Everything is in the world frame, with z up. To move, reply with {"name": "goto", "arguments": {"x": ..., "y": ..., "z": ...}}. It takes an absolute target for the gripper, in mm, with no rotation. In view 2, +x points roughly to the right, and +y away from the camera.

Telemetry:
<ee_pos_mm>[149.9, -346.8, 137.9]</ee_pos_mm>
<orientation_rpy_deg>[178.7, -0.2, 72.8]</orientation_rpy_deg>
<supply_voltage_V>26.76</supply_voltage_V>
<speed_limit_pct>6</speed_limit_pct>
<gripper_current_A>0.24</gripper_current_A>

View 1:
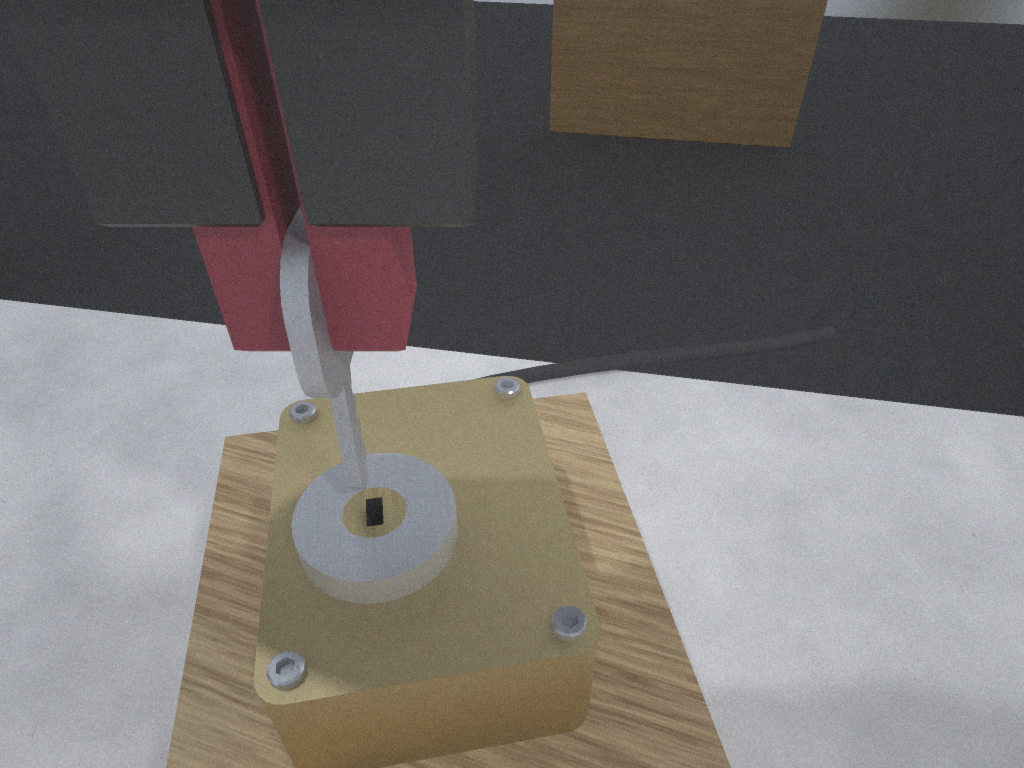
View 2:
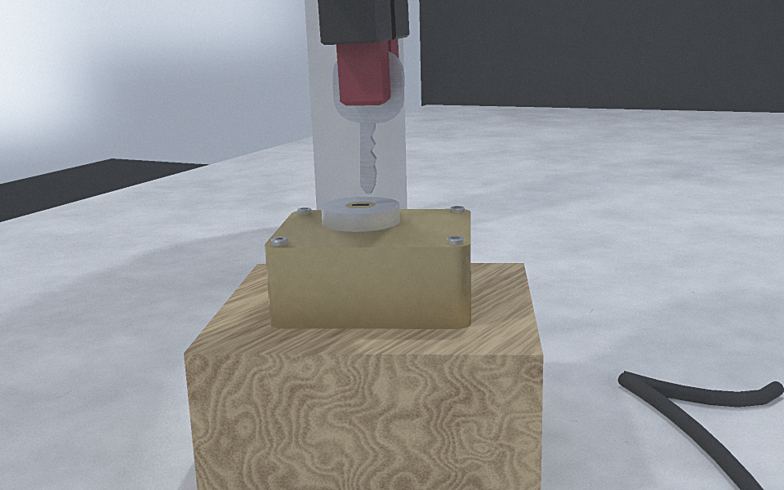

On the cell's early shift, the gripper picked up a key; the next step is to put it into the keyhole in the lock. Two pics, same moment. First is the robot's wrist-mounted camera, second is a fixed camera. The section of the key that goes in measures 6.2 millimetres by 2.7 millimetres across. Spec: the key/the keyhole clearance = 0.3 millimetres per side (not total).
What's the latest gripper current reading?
0.24 A
